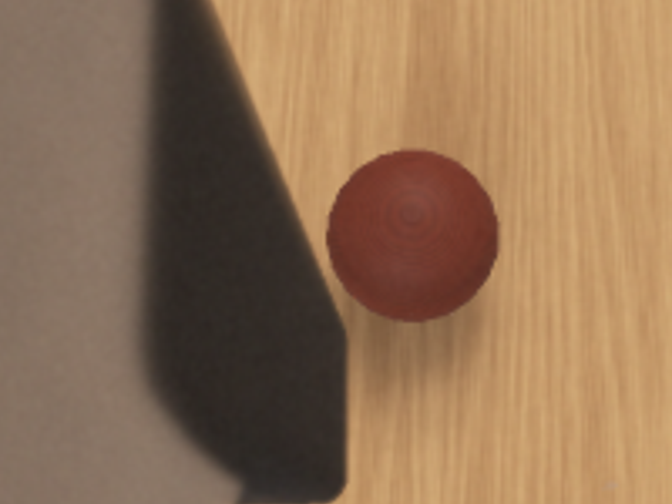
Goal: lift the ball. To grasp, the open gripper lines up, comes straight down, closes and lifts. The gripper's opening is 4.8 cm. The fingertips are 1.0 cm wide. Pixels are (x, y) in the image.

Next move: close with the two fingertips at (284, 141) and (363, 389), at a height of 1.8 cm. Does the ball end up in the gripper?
No
